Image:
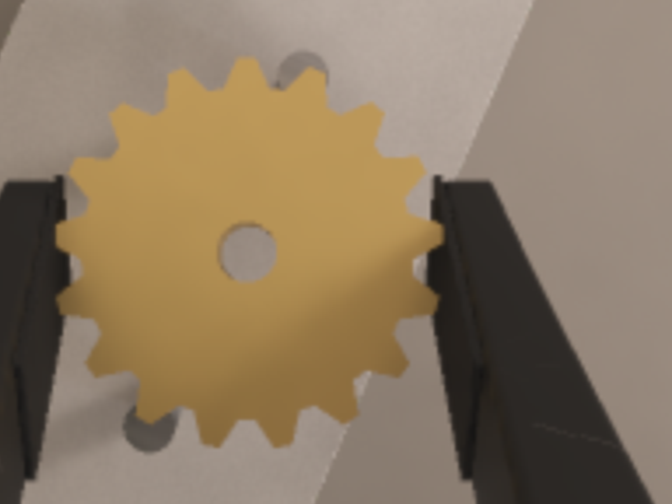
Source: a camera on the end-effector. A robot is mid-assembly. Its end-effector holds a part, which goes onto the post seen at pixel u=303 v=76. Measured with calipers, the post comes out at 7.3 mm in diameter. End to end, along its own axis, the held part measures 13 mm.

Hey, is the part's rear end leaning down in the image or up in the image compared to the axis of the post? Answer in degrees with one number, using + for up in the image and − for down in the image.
2.9
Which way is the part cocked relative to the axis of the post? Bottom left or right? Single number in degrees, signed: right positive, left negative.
1.9
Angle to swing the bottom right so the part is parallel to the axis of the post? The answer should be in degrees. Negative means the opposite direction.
-1.9
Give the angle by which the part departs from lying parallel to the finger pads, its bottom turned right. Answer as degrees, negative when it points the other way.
1.9
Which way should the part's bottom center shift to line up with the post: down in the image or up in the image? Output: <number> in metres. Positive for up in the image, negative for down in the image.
0.0249
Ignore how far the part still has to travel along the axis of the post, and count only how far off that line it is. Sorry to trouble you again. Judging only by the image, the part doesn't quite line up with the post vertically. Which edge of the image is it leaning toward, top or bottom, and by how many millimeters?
Bottom, 24.9 mm
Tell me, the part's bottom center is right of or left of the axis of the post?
left
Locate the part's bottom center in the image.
(249, 255)
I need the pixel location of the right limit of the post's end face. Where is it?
(329, 76)
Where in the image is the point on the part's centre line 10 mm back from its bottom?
(247, 252)
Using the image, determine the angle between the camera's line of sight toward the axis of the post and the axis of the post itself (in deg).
6.2
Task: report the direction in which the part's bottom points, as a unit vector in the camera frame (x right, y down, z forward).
[0.03, 0.07, 1.00]
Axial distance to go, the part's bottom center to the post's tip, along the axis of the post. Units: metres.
Unclear from nearly end-on: probably 0.0050 to 0.0260 m. A look from the side would settle it.
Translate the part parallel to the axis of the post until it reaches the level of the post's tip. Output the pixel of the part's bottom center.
(249, 253)
